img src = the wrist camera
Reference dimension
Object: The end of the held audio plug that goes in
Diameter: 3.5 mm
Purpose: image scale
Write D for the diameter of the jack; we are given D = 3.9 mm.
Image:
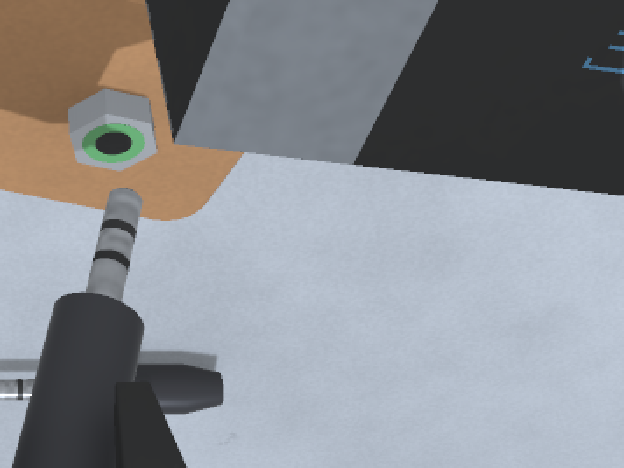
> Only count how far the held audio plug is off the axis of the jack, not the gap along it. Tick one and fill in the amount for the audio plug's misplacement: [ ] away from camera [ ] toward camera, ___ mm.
Away from camera, 0.9 mm

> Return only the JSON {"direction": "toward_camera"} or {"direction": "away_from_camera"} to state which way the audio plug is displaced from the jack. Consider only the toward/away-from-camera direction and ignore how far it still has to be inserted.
{"direction": "away_from_camera"}

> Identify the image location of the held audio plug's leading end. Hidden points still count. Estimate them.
[126, 194]

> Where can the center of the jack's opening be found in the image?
[113, 143]

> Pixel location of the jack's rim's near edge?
[112, 131]

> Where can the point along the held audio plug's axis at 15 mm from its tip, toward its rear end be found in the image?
[96, 328]

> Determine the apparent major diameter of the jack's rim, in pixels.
37

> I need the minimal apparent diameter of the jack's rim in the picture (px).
23

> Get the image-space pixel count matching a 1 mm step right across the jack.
9.6

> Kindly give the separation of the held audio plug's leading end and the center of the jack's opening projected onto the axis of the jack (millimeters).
5.9

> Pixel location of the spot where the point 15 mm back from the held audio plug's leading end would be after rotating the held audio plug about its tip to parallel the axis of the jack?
[138, 333]

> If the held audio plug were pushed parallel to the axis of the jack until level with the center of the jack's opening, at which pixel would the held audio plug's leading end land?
[122, 147]
